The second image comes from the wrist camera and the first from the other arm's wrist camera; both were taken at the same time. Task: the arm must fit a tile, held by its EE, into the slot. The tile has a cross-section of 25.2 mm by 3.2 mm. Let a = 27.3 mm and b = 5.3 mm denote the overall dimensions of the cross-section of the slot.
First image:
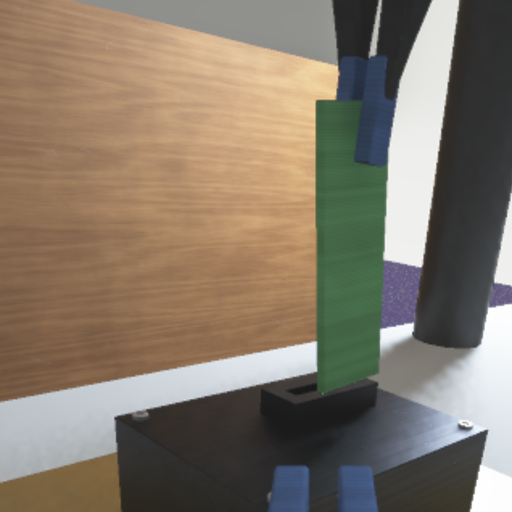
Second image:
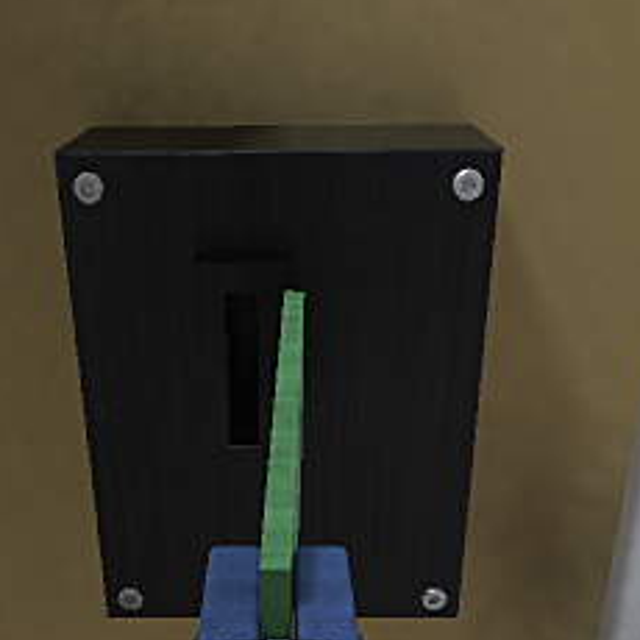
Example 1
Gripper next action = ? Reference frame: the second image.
Tilt the tile's back end 5° closer to the camera, pivoting on its tip. Shift the tile 8.7 mm left and 3.7 mm farther from the camera. Then push it straight in.
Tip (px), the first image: [348, 382]
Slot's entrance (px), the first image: [321, 385]
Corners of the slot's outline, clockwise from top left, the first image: [285, 390], [344, 376], [356, 380], [296, 395]
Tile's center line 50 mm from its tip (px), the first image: [352, 213]
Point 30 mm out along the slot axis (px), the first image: [329, 291]
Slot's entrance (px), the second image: [242, 373]
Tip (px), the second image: [293, 362]
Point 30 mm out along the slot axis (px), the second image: [233, 441]
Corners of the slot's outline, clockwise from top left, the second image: [224, 295], [256, 294], [259, 445], [230, 445]
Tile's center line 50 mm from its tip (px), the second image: [284, 525]
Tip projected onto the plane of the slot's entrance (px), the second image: [293, 356]
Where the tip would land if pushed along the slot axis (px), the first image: [347, 391]
